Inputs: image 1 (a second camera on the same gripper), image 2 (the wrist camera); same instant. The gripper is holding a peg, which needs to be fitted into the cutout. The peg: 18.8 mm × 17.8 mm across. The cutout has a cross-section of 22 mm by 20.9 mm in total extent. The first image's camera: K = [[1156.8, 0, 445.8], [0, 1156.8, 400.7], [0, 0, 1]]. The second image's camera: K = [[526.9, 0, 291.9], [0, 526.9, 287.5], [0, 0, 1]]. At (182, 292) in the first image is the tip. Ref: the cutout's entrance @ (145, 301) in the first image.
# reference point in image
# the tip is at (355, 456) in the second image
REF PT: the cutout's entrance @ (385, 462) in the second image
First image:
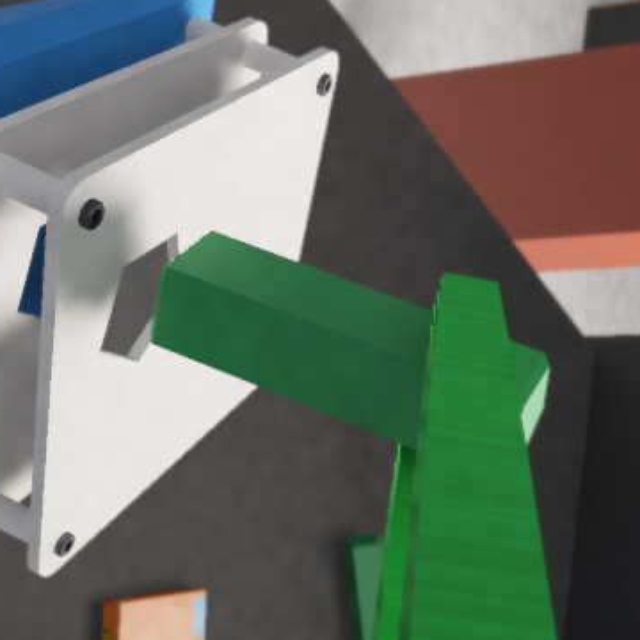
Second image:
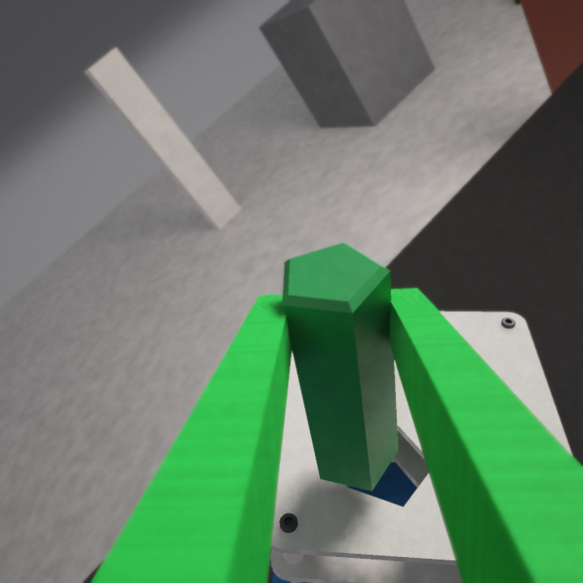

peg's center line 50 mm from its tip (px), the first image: (500, 415)
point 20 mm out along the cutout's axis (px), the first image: (259, 355)
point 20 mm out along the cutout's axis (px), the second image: (388, 411)
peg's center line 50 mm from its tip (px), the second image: (332, 289)
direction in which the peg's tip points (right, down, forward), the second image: [0.15, 0.77, 0.62]
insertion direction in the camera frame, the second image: [0.08, 0.77, 0.63]
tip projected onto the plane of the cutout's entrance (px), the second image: (355, 475)
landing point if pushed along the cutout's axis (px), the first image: (135, 270)
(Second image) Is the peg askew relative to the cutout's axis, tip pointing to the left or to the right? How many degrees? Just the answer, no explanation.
right, 4°
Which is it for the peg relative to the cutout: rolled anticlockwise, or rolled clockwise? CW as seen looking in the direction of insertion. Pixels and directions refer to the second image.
anticlockwise
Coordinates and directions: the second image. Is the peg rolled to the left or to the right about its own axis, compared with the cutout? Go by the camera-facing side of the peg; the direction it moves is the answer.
right
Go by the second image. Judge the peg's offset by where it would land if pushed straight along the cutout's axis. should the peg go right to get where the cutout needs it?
yes
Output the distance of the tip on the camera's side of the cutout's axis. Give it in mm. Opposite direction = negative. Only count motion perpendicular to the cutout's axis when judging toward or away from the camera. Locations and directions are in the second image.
4.1
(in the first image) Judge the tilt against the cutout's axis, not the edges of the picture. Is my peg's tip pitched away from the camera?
Yes.
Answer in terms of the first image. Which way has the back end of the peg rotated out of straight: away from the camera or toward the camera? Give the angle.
Toward the camera, 3°
